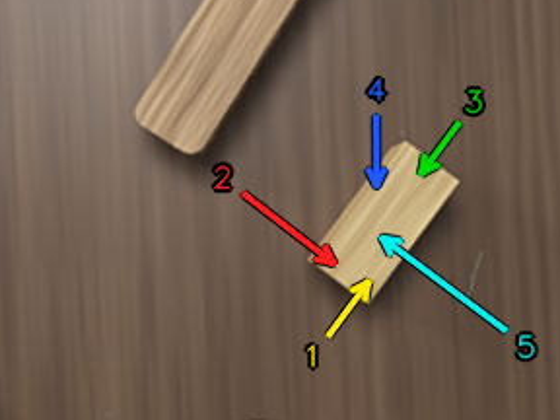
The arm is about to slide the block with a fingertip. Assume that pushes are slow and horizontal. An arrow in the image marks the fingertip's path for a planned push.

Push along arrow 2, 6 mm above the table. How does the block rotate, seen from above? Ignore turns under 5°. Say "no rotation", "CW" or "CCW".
CCW
